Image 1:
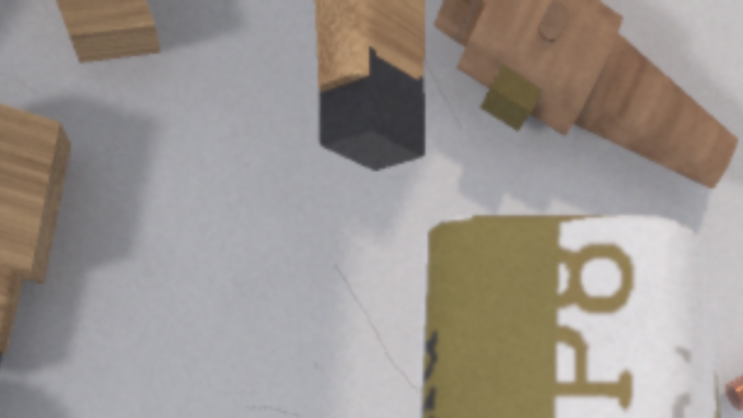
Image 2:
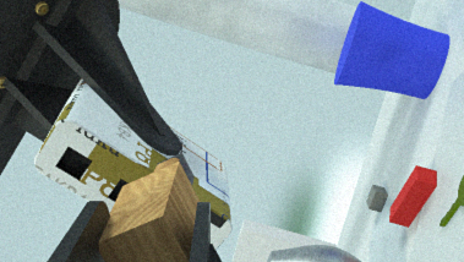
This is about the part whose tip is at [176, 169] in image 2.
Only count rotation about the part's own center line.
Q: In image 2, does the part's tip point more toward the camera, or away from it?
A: Away
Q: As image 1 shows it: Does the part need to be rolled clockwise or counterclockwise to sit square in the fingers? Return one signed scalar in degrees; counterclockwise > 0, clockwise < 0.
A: 25
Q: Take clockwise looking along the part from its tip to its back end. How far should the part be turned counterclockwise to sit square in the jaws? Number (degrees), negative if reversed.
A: 25
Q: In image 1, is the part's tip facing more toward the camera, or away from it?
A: Toward
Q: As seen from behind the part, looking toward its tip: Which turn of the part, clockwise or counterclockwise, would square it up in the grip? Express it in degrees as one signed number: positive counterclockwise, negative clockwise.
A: -25
